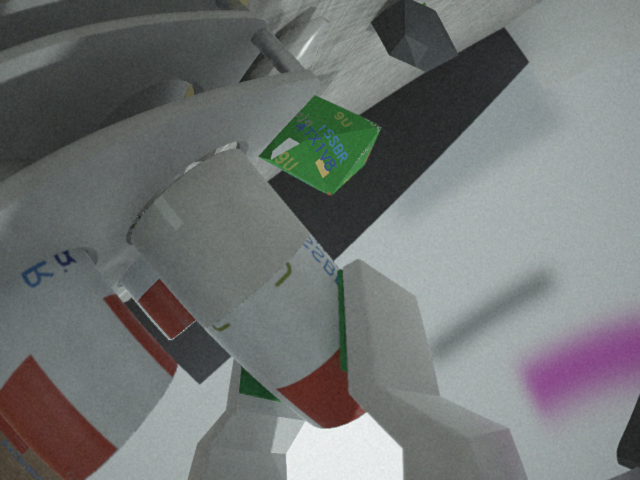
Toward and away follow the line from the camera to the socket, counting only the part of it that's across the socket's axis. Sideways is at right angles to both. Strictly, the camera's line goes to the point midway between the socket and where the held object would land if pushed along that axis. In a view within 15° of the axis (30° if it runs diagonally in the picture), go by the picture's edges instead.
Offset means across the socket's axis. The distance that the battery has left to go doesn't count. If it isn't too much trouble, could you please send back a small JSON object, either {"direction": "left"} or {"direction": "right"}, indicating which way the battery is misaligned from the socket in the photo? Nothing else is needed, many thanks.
{"direction": "left"}
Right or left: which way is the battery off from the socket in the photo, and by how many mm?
Left, 0.7 mm
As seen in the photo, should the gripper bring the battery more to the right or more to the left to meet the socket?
It should bring it more to the right.
